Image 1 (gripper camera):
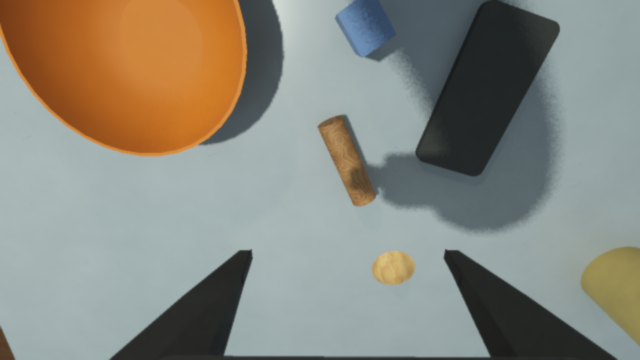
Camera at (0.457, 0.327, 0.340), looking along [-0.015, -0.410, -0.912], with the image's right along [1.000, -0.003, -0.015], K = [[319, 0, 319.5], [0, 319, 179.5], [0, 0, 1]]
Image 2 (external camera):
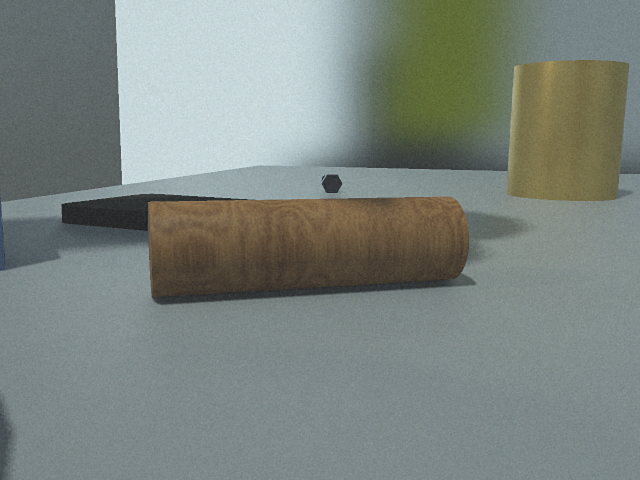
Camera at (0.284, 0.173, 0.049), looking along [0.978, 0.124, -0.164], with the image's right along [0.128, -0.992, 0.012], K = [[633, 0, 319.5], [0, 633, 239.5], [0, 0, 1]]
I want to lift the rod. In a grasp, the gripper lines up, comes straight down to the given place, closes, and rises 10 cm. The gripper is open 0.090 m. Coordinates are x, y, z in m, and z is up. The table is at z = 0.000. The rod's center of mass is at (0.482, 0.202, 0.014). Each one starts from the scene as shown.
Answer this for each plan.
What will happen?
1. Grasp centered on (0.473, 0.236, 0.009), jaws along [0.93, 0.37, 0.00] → It's held firmly, and lifts cleanly.
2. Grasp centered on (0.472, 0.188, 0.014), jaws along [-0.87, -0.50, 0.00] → It's held firmly, and lifts cleanly.
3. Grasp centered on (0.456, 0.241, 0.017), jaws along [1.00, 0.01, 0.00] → It slips out as the fingers close.
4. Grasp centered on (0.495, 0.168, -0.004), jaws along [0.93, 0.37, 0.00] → A finger hits the table on the way in.
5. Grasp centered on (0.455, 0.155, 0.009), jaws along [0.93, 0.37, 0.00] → A finger hits the rod on the way in.
